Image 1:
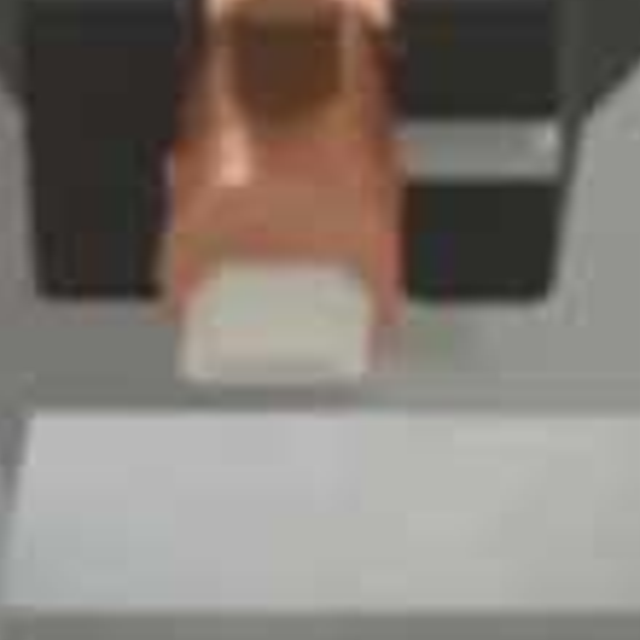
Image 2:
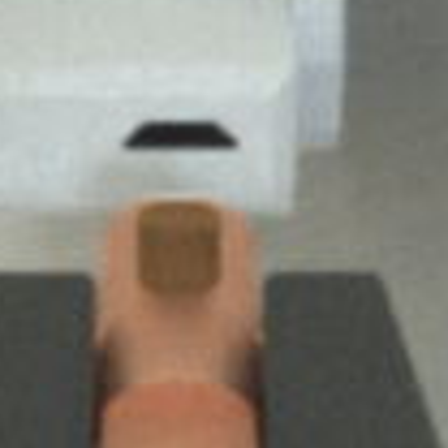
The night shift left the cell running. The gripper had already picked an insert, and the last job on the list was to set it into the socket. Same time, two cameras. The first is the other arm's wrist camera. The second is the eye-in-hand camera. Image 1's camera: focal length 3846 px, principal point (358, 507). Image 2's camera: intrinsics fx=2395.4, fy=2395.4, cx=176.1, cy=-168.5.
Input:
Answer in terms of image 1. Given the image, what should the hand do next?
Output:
It's lined up and straight, so slide it straight in.

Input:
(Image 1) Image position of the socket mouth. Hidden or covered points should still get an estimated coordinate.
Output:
(258, 498)

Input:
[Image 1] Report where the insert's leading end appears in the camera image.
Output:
(272, 368)

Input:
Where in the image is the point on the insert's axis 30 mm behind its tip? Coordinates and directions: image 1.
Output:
(296, 72)

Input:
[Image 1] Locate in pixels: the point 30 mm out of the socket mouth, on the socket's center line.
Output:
(286, 169)

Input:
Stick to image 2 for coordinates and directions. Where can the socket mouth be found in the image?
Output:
(180, 135)

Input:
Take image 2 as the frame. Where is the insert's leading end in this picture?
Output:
(178, 202)

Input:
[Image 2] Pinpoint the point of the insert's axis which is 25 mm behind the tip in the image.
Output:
(179, 405)

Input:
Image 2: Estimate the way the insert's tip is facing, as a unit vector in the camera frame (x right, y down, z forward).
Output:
[0.00, -0.35, 0.94]

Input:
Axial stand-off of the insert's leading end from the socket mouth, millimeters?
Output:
10 mm

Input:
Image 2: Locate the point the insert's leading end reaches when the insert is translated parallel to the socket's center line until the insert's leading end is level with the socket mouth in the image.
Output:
(178, 133)

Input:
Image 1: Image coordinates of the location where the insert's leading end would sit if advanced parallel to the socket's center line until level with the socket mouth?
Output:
(261, 495)

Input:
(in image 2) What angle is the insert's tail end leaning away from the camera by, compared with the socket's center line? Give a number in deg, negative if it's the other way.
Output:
0.0

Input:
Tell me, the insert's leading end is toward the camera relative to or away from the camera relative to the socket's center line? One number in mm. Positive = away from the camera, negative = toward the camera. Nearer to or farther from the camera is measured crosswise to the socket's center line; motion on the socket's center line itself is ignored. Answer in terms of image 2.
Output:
0
